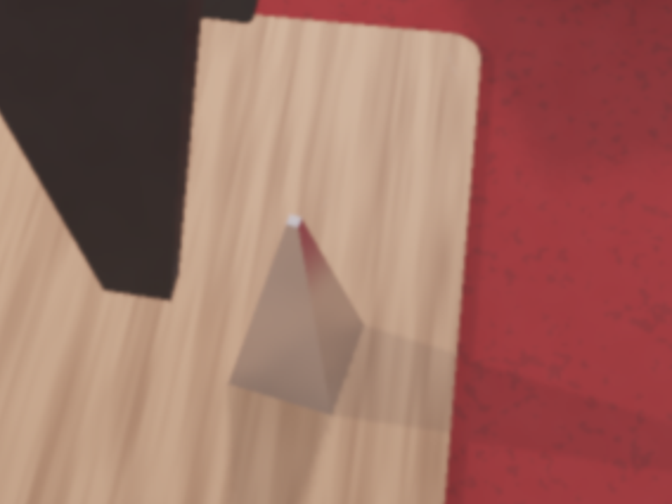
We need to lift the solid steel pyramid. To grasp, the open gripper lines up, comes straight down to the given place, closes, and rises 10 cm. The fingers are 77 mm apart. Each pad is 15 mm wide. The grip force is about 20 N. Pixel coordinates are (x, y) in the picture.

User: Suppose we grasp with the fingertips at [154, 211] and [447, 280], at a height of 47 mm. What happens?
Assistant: It's held firmly, and lifts cleanly.
